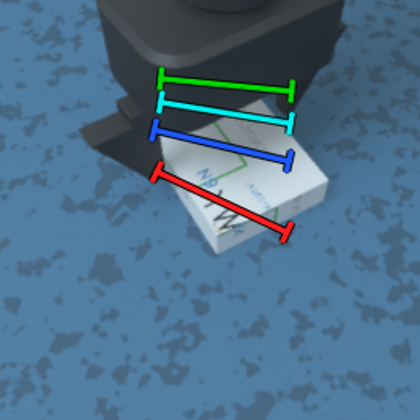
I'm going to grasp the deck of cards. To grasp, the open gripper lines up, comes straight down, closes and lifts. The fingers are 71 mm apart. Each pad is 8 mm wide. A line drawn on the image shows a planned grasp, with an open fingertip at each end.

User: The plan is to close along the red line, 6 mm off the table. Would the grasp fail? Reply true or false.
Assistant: true
